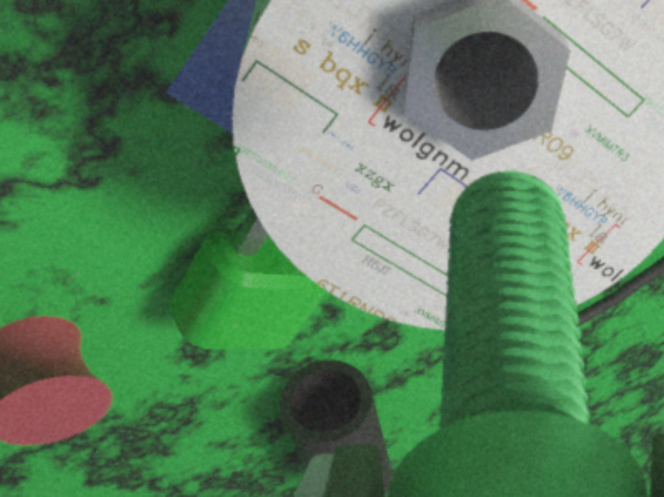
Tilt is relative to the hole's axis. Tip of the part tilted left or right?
Right

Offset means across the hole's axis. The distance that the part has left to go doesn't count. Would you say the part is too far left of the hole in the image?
Yes

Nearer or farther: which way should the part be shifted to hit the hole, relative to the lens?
Nearer

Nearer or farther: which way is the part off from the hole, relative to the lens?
Farther
